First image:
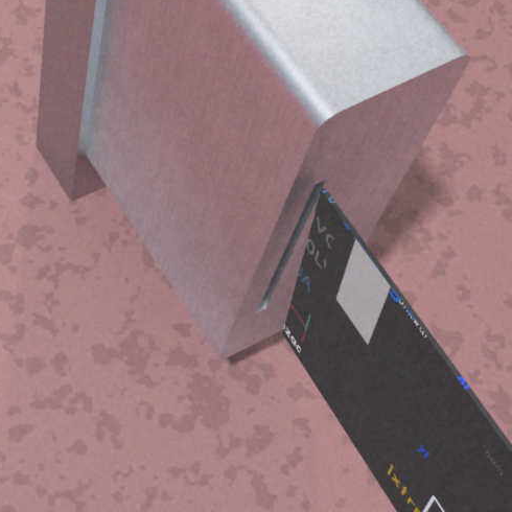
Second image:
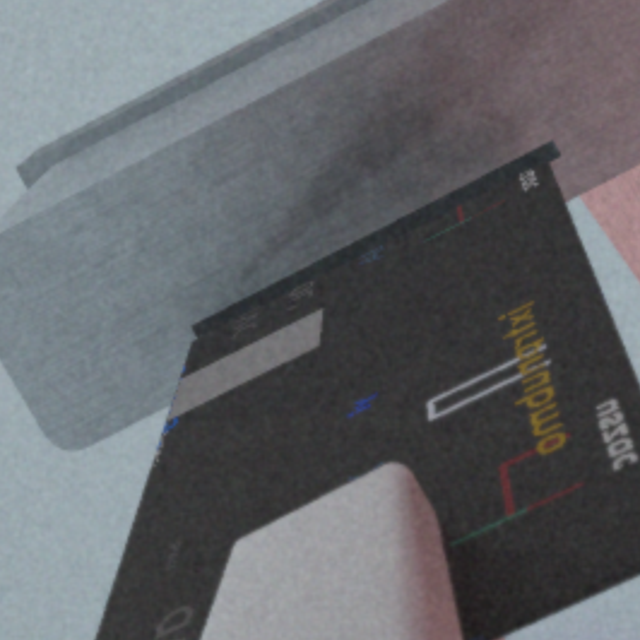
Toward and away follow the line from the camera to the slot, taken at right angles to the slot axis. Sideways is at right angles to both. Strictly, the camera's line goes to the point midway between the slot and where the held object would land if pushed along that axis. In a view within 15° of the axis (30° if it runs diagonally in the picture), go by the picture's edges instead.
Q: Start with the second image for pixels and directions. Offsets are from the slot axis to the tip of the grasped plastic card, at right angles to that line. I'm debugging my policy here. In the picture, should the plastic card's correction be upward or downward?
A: Upward
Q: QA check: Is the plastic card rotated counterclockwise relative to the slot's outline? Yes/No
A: Yes
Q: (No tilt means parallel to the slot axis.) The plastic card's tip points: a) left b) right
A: b
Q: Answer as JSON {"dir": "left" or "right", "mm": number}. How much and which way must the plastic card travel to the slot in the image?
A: {"dir": "right", "mm": 1}
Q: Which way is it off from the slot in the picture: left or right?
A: Left
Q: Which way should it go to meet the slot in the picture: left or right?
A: Right
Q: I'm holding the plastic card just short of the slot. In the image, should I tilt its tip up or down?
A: Down
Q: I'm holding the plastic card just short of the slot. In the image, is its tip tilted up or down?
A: Up
